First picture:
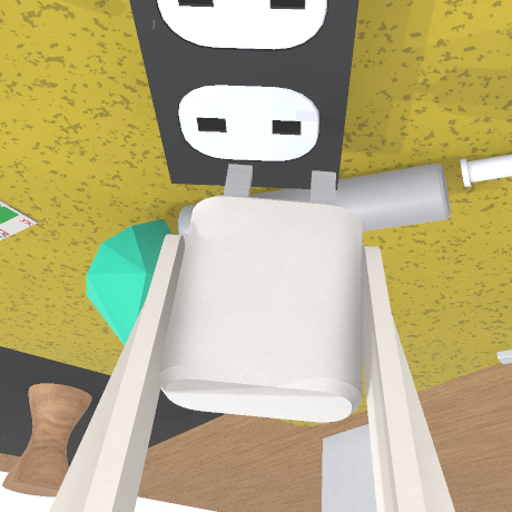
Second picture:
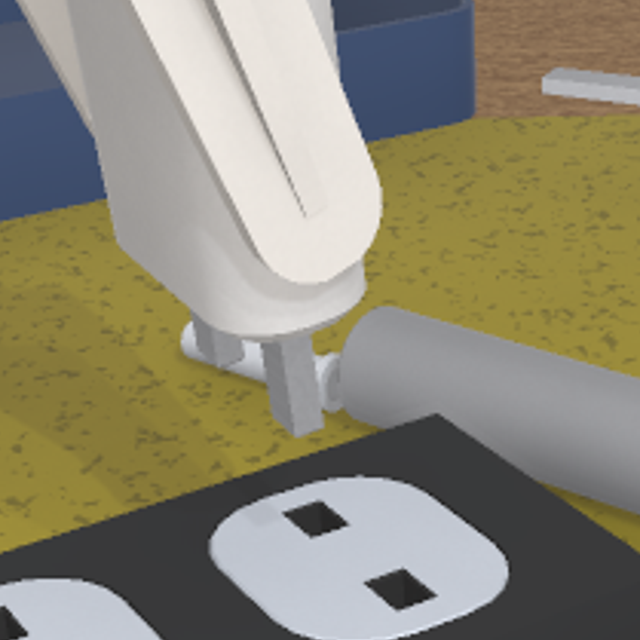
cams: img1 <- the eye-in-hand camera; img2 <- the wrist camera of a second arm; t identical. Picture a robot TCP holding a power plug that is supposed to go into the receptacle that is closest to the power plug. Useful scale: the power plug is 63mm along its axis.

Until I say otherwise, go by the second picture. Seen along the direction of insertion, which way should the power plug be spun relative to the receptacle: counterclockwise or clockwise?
It should be spun counterclockwise.

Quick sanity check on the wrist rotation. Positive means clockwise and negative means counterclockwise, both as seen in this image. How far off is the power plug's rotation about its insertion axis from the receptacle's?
1.8°

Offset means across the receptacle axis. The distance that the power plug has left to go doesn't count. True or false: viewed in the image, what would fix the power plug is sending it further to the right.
True

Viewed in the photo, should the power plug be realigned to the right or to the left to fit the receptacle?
Right

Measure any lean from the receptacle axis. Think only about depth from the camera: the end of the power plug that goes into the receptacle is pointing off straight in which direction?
Away from the camera

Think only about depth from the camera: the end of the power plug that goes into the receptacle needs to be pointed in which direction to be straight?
Toward the camera

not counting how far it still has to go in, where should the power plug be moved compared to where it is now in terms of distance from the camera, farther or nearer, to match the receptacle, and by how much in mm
nearer, 6.7 mm

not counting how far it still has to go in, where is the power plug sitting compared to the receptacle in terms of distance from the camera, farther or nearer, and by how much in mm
farther, 6.7 mm

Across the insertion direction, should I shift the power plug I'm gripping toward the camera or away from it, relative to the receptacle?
I should shift it toward the camera.

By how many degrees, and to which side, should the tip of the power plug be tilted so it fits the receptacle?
3.4° to the left
